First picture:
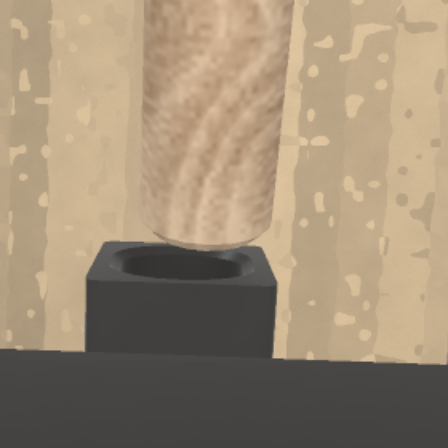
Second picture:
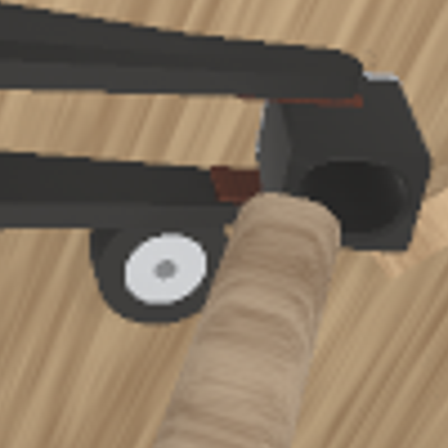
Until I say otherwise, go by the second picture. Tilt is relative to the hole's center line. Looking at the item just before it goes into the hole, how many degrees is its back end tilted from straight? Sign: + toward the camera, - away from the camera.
+6.1°
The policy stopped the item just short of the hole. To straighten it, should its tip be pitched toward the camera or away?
Its tip should be pitched toward the camera.
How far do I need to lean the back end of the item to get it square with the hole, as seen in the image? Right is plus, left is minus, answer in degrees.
14.9°
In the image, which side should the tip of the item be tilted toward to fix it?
Left
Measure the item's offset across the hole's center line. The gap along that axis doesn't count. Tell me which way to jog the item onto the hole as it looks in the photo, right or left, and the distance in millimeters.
Right, 10.6 millimeters
